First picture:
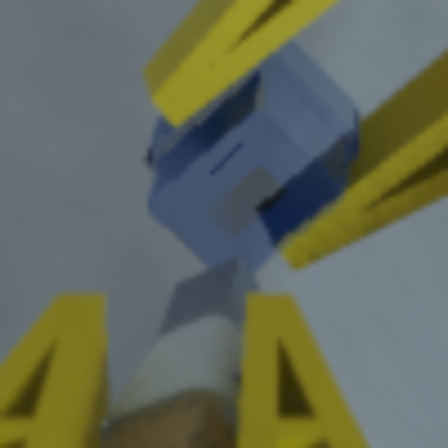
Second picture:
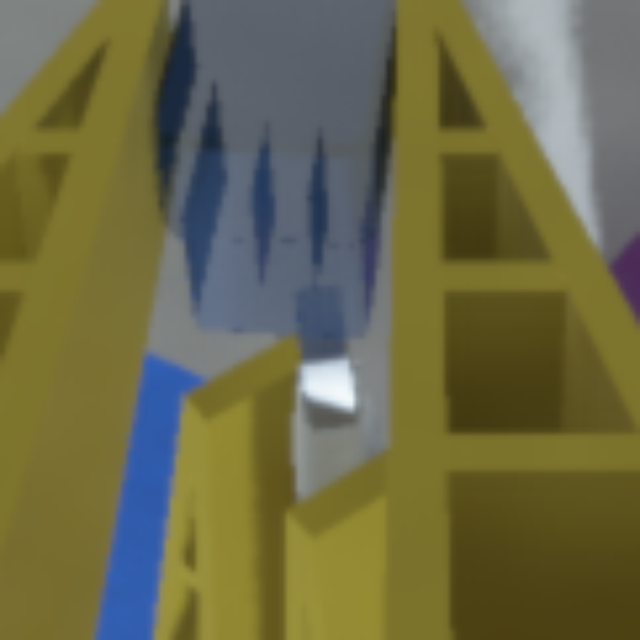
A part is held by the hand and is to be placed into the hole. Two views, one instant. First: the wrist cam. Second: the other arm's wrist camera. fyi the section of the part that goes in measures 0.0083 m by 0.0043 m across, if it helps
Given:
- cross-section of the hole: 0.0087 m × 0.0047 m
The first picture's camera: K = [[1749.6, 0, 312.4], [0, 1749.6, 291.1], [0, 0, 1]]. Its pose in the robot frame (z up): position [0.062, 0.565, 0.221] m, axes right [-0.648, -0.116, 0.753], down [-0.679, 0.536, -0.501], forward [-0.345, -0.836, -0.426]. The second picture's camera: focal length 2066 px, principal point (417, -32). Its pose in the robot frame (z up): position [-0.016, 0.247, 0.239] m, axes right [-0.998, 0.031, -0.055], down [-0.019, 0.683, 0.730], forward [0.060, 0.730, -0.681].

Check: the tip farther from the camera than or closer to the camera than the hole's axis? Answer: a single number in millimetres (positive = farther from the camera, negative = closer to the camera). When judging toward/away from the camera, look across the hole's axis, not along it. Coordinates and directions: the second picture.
4
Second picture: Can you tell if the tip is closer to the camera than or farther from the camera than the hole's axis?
farther
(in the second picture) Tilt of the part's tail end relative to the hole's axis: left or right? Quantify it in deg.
right, 2°
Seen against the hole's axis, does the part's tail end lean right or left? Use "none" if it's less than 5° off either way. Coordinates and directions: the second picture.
none
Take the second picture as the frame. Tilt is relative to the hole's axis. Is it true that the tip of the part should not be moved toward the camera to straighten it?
Yes
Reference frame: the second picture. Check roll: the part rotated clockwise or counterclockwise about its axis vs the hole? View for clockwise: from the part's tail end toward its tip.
clockwise
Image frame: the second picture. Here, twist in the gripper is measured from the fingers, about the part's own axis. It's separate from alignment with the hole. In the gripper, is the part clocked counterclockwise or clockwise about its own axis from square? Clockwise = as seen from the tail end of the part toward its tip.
counterclockwise
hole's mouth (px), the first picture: (245, 202)
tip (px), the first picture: (218, 283)
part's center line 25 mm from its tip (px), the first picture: (176, 425)
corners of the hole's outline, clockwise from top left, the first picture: (203, 211), (259, 164), (288, 192), (232, 238)
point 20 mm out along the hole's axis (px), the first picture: (234, 285)
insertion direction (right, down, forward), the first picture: [0.03, -0.47, 0.88]
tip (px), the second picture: (320, 323)
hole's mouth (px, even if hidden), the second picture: (295, 254)
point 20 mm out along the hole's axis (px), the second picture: (308, 399)
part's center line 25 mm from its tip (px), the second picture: (339, 458)
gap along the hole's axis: 14 mm
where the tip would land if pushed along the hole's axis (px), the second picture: (312, 222)
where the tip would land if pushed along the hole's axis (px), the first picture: (227, 227)
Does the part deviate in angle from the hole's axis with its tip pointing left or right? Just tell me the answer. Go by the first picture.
right
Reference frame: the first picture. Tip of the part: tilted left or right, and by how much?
Right by 4°
